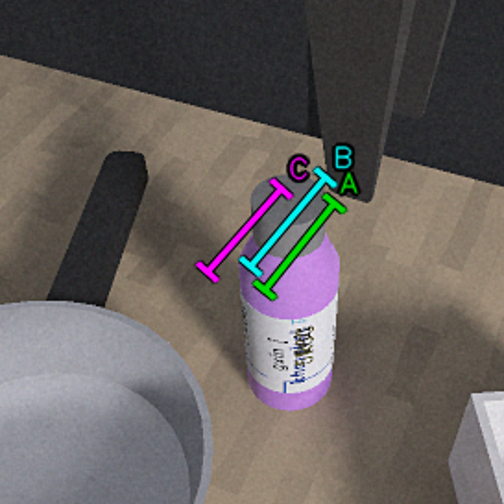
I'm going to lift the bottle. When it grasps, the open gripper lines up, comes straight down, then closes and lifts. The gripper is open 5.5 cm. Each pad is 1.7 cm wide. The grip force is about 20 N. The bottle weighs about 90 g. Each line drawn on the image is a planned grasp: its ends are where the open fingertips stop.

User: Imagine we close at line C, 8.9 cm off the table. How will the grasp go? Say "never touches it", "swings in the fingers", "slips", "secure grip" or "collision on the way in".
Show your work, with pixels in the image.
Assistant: Open fingertips: (207, 271) and (281, 188)
Way in: clear.
The fingers overlap it by 2.4 cm from their tips.
They meet a corner or a slope.
That's too steep for friction to hold.
Answer: slips
